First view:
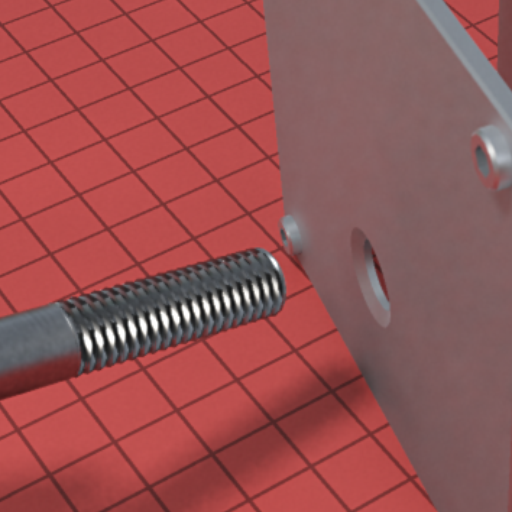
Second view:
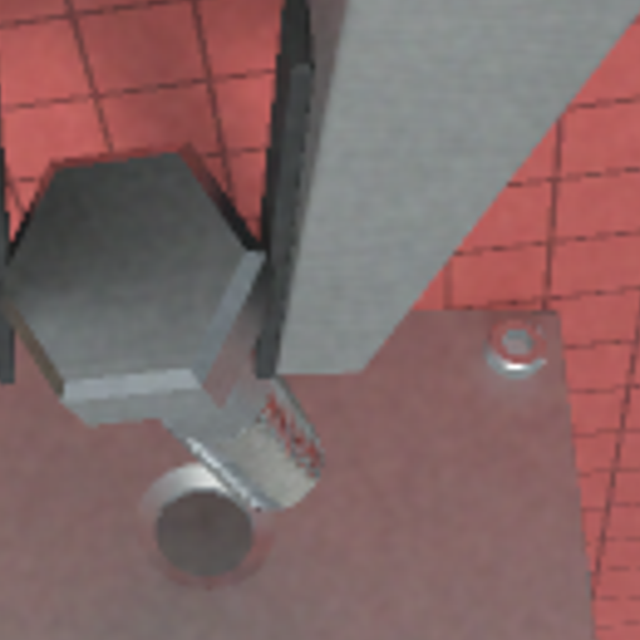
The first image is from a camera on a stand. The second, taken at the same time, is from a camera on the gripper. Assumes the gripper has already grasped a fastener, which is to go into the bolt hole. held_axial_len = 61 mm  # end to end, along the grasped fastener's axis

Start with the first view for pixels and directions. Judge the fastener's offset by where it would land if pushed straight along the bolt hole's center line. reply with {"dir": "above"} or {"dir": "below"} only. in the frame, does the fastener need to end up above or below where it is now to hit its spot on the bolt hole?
{"dir": "below"}
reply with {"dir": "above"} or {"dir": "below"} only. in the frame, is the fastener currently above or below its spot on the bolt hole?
{"dir": "above"}
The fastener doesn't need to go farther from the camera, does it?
No, it doesn't.
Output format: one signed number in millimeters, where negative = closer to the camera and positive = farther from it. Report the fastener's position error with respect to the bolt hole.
4
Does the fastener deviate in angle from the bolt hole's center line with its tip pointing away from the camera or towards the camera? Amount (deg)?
23.0° away
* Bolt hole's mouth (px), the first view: [370, 277]
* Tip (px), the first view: [265, 281]
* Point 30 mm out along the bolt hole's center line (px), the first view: [158, 342]
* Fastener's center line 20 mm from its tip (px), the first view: [140, 317]
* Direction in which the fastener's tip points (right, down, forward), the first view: [0.72, -0.26, 0.65]
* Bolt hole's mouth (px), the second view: [205, 526]
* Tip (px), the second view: [272, 460]
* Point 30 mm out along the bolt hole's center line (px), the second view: [232, 369]
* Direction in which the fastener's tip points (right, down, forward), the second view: [0.25, 0.05, 0.97]
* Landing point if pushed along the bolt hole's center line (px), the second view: [257, 523]
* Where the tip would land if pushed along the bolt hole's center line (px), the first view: [355, 254]
